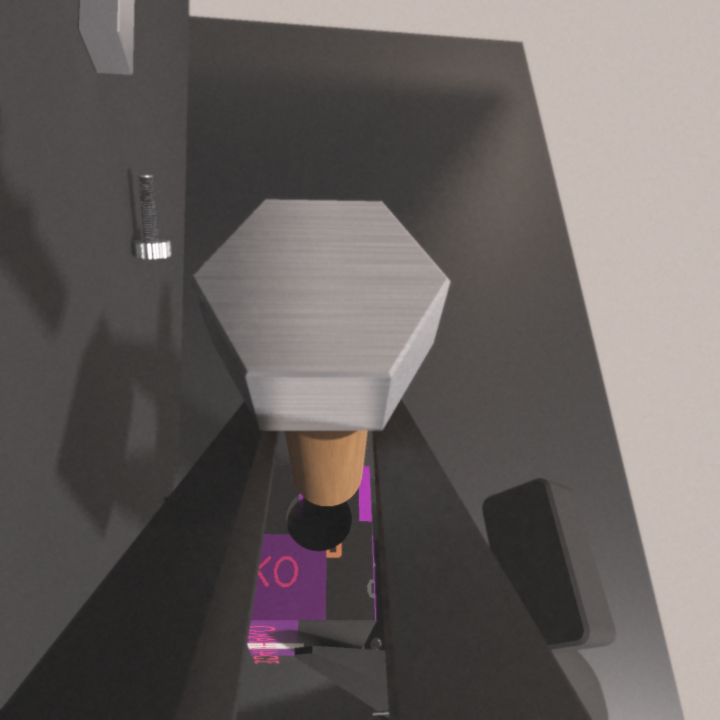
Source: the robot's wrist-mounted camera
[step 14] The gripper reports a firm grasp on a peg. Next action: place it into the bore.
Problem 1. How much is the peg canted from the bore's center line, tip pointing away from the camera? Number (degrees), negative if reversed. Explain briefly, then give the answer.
Tip at (327, 472)
50 mm back along its center line: (324, 364)
If it were straight, that would be at (343, 340)
The difference has a component of 24.9 px nearer to the camera
At about 4.74 px/mm, that's 24.9 / 4.74 = 5.3 mm
Its rear end leans asin(5.3 / 50) = 6° that way, so its tip points further from the camera
Answer: 6

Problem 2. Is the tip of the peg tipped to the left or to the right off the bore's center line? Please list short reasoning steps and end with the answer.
Tip at (327, 472)
50 mm back along its center line: (324, 364)
If it were straight, that would be at (343, 340)
The difference has a component of 16.1 px to the left
At about 6.04 px/mm, that's 16.1 / 6.04 = 2.7 mm
Its rear end leans asin(2.7 / 50) = 3° that way, so its tip points to the right
Answer: Right

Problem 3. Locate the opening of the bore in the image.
(319, 518)

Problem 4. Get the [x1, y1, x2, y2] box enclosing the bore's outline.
[286, 487, 351, 551]

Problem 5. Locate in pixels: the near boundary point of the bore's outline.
(315, 551)

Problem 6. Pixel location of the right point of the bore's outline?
(351, 521)

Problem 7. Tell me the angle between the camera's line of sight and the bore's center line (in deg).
21°

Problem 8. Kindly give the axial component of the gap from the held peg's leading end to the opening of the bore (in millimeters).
29.4 mm

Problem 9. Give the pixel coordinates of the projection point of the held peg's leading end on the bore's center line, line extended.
(324, 471)

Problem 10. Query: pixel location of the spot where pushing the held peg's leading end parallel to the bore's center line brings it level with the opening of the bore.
(322, 518)
